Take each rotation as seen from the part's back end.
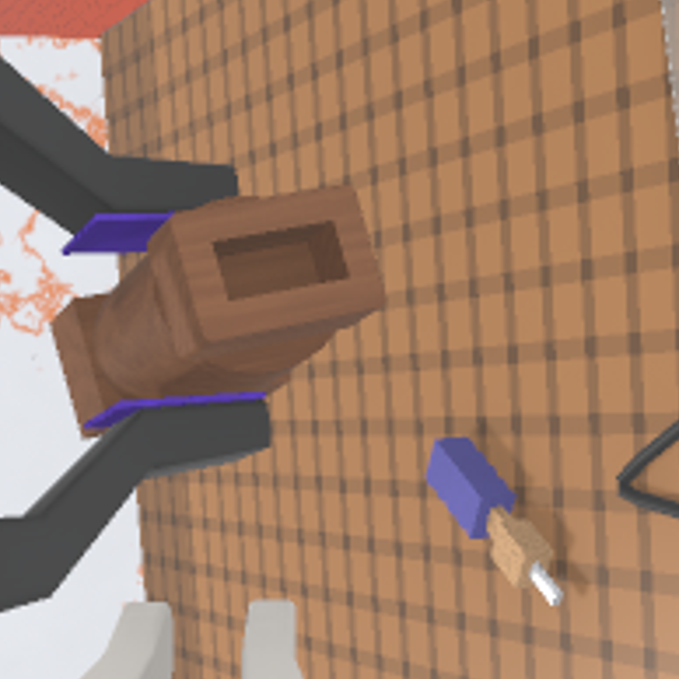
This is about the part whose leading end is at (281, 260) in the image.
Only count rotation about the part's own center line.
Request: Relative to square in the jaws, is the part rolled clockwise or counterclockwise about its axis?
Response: clockwise
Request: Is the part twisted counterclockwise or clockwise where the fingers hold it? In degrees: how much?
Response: clockwise, 8.0 degrees
